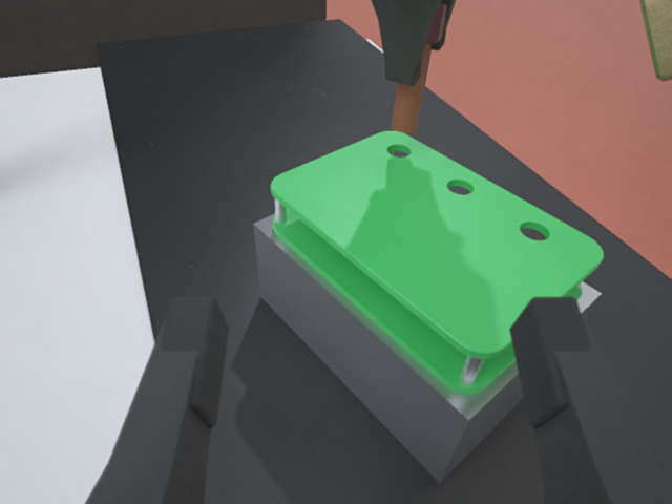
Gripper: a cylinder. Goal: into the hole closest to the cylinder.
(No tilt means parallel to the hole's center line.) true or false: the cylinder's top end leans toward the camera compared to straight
false
